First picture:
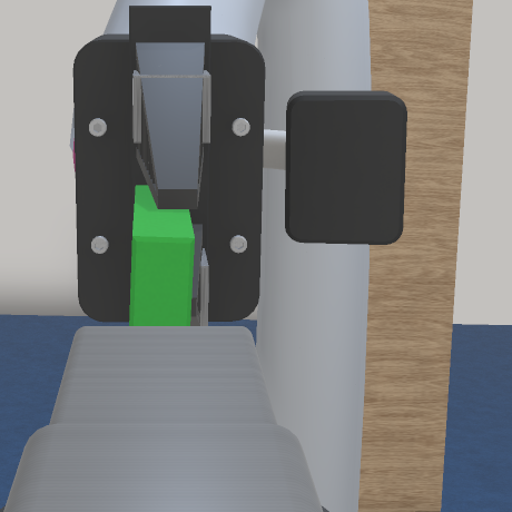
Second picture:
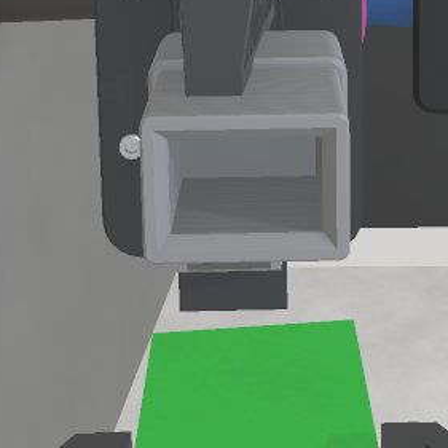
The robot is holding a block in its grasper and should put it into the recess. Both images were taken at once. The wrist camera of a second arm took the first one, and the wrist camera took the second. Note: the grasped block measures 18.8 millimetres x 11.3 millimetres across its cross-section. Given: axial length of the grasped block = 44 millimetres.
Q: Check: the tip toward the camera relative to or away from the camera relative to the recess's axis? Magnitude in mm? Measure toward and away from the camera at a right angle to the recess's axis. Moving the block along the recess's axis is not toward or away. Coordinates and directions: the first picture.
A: toward, 1.9 mm
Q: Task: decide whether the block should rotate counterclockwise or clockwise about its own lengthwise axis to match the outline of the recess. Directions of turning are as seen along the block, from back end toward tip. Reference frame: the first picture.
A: clockwise
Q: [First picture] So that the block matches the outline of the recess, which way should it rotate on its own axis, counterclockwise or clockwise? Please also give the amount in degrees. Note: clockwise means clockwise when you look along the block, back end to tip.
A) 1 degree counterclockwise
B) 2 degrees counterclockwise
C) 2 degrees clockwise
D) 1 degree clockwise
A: C
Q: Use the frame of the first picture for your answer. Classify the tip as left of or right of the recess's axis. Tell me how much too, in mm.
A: left, 0.3 mm
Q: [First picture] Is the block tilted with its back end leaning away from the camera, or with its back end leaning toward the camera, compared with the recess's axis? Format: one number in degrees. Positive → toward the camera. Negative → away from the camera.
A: 1
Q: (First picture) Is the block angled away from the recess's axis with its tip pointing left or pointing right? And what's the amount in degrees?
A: right, 1 degree
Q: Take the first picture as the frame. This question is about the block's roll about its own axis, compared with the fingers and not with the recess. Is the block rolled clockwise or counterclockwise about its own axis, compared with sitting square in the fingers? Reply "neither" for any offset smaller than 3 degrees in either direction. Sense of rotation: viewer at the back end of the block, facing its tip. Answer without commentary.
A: neither
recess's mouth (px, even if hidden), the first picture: (163, 436)
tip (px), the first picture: (161, 288)
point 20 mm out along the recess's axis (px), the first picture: (163, 367)
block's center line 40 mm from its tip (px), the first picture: (158, 228)
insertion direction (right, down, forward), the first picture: [0.00, 0.18, -0.98]
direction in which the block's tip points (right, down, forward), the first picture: [0.02, 0.20, -0.98]
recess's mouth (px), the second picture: (245, 190)
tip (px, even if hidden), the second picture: (256, 377)
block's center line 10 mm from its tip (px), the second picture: (258, 437)
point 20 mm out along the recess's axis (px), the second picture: (242, 248)
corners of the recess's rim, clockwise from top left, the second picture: (166, 143), (322, 140), (323, 236), (169, 239)
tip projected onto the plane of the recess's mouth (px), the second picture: (259, 192)
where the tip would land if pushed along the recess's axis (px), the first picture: (160, 421)
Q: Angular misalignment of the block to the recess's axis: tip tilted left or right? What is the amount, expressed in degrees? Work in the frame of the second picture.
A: left, 1 degree
